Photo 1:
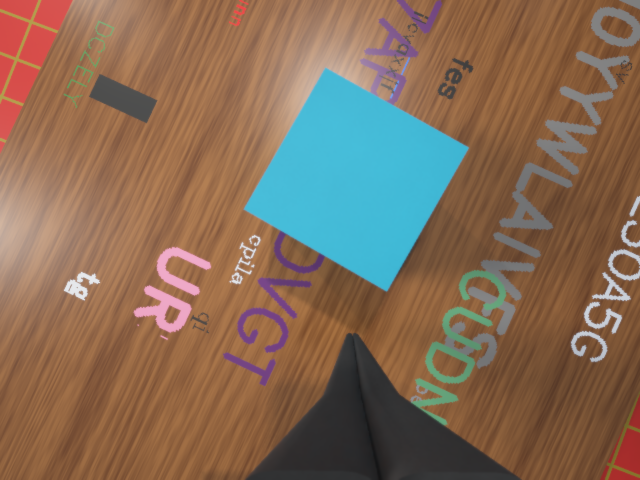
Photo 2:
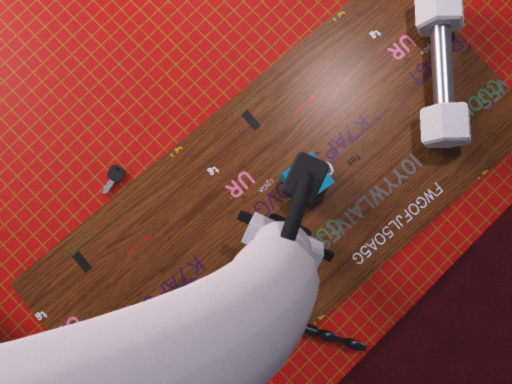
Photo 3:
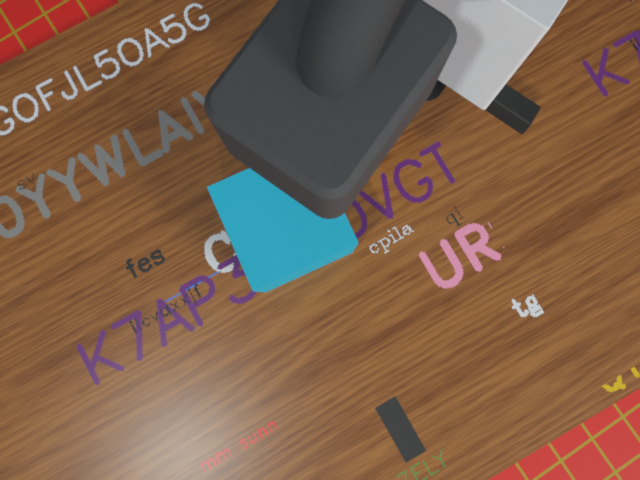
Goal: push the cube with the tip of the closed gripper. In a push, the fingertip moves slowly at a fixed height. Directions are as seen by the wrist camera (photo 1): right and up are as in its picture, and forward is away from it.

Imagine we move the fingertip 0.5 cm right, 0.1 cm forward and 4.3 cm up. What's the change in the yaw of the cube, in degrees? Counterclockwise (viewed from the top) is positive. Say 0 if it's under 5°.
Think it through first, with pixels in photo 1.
The push goes from (352, 336) to (364, 218).
In photo 1, it goes mostly up.
The center of mass is at (349, 192). Projected to the push's height, it's at (347, 196).
The push's line passes right of the center of mass.
Pushing up, right of the center of mass, turns it counterclockwise.
Answer: 20
